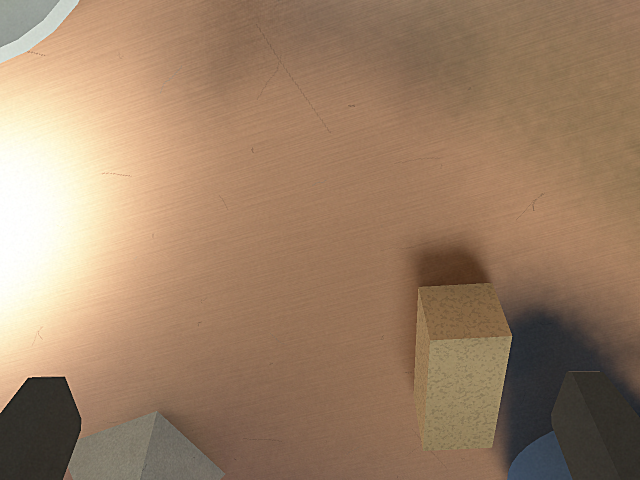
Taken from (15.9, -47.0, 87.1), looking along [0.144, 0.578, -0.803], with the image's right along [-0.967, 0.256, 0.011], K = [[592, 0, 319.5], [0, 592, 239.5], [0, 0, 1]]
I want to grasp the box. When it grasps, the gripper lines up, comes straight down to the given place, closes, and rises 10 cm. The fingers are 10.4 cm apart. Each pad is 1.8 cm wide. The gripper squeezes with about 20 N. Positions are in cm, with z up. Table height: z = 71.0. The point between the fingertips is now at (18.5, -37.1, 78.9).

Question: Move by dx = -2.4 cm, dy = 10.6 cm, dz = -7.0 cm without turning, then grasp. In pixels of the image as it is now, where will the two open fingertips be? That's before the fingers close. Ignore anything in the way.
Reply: (311, 411) and (566, 408)

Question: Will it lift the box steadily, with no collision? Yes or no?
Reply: Yes
